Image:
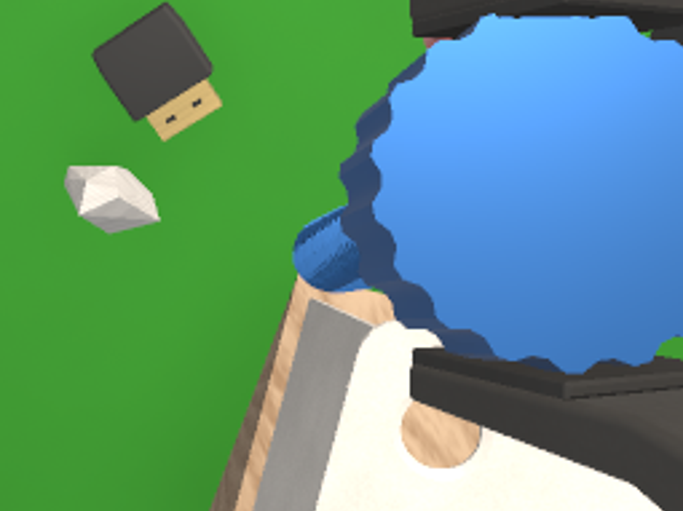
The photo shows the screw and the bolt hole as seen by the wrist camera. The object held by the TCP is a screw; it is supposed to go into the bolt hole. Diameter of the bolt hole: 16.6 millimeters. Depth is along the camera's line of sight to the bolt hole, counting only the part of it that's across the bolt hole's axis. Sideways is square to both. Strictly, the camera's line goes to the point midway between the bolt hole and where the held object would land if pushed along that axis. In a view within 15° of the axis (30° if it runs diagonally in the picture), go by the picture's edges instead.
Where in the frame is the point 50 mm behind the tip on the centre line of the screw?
(411, 230)
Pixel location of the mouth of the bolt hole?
(442, 431)
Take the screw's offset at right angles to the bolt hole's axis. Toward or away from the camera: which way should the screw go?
Away from the camera
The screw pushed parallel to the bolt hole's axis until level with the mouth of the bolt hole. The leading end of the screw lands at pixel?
(323, 253)
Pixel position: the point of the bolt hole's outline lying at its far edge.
(479, 450)
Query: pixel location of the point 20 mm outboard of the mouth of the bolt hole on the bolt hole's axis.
(483, 459)
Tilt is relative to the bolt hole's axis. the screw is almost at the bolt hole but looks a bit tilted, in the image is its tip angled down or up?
its tip is angled down.
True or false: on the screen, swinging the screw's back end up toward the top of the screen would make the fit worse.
True
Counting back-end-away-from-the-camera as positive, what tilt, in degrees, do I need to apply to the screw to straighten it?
4 degrees
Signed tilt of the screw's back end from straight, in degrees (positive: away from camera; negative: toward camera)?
-4°
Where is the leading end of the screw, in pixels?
(330, 255)
